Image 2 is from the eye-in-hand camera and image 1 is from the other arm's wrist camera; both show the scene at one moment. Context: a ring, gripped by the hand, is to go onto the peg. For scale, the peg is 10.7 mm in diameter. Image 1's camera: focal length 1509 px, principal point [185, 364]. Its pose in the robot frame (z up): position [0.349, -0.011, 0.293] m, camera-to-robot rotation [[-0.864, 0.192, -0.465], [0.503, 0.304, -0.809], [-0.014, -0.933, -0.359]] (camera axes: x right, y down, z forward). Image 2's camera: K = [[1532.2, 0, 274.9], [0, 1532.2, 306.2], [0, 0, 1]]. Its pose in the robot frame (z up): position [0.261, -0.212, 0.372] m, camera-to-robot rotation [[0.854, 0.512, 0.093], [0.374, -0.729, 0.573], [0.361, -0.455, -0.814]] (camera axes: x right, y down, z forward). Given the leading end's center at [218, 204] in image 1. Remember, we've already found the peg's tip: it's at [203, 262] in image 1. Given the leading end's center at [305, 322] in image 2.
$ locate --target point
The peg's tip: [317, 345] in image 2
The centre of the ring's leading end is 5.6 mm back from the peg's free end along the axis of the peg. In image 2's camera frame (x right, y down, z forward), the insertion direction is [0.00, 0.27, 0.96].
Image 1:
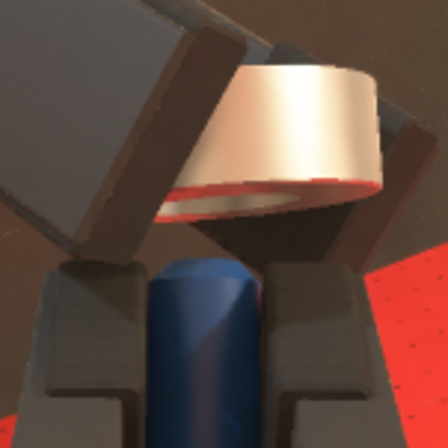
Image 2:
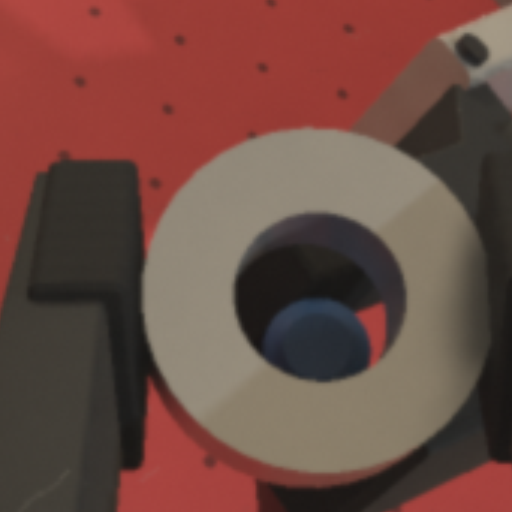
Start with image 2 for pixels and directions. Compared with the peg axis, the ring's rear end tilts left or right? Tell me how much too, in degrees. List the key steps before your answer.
Leading end at [305, 322]
10 mm back along its center line: [320, 296]
If it were straight, that would be at [307, 292]
The difference has a component of 12.8 px right
At about 11.49 px/mm, that's 12.8 / 11.49 = 1.1 mm
Its rear end leans asin(1.1 / 10) = 6° that way, so its leading end points left
Answer: right, 6°

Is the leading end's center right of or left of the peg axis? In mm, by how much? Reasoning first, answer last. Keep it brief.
Leading end at [305, 322], peg at [317, 345]
Gap along the axis ≈ 5.6 mm
Pushed straight on, it lands at [304, 337]
Its miss has a component of 13.0 px left
Scale that way ≈ 10.33 px/mm
Offset = 13.0 / 10.33 = 1.3 mm
Answer: left, 1.3 mm

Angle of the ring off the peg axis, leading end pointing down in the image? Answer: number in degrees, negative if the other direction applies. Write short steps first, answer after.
Leading end at [305, 322]
10 mm back along its center line: [320, 296]
If it were straight, that would be at [307, 292]
The difference has a component of 3.3 px down in the image
At about 11.04 px/mm, that's 3.3 / 11.04 = 0.3 mm
Its rear end leans asin(0.3 / 10) = 2° that way, so its leading end points up in the image
Answer: -2

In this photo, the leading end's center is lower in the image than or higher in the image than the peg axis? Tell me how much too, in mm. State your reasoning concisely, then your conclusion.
Leading end at [305, 322], peg at [317, 345]
Gap along the axis ≈ 5.6 mm
Pushed straight on, it lands at [304, 337]
Its miss has a component of 8.2 px up in the image
Scale that way ≈ 10.01 px/mm
Offset = 8.2 / 10.01 = 0.8 mm
Answer: higher, 0.8 mm
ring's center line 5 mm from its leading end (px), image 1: [214, 151]
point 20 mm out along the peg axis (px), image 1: [205, 53]
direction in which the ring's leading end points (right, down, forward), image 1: [0.08, 1.00, 0.01]
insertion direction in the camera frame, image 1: [-0.01, 1.00, -0.07]
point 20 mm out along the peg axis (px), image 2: [323, 287]
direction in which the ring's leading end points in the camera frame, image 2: [-0.11, 0.24, 0.96]
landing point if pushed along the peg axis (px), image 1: [218, 263]

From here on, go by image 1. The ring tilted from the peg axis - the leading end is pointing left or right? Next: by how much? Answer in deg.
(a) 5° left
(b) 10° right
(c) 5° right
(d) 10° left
c

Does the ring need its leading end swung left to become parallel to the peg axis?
yes
